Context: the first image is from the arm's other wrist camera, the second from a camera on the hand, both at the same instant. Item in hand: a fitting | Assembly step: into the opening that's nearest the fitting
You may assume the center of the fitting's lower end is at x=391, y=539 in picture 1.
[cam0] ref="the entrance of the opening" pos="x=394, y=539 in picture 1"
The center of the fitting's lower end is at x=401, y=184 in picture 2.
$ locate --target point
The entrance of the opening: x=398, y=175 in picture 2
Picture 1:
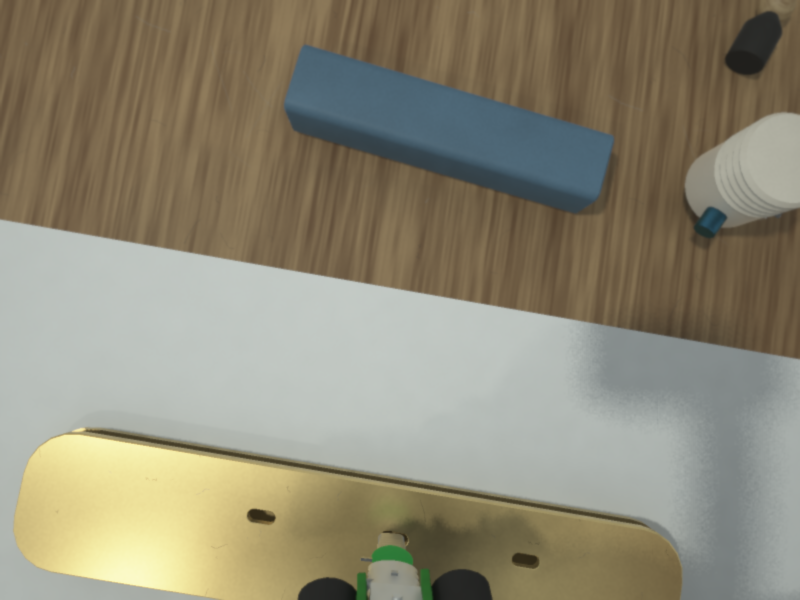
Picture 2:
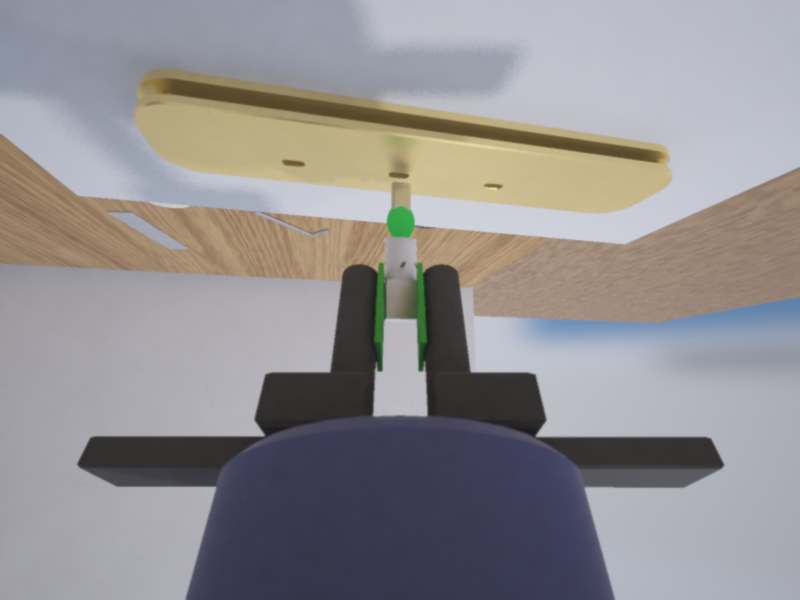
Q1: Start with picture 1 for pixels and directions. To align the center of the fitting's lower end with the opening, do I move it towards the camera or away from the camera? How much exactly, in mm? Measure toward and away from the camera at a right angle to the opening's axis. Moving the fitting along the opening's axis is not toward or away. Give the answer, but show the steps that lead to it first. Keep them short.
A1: Picture 1: tip at x=391, y=539, opening at x=394, y=539
Picture 2: tip at x=401, y=184, opening at x=398, y=175
Let g be the gap along the axis, d the offset away from picture 1's camera, and s the offset to the right in picture 1
s ≈ -0.6 mm
In picture 1 it looks -0.1 mm out along the axis: 0.32 g + 0.95 d + 0.01 s = -0.1
In picture 2 it looks 2.4 mm out along the axis: 0.87 g - 0.49 d + 0.01 s = 2.4
Solving: g = 2.3 mm, d = -0.9 mm
=> 0.9 mm away
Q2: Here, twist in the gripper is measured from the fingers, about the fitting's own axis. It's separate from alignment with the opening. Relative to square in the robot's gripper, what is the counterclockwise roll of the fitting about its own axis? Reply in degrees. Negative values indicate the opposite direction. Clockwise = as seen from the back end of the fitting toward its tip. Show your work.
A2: Across its tip, its midline runs from x=378, y=537 to x=404, y=540
Square in the fingers, that would run from x=377, y=539 to x=404, y=538
So it's rolled about 9° clockwise
=> -9
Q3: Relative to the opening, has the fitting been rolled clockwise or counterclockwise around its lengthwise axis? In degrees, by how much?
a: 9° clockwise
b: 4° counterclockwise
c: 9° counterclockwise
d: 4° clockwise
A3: b
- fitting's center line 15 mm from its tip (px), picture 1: x=392, y=565
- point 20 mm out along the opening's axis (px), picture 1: x=396, y=576
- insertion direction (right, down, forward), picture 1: [-0.03, 0.07, 1.00]
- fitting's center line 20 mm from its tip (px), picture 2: x=400, y=248
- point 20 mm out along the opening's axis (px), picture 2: x=398, y=240
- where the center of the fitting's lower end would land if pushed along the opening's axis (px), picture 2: x=401, y=177
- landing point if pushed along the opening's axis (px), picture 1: x=391, y=535
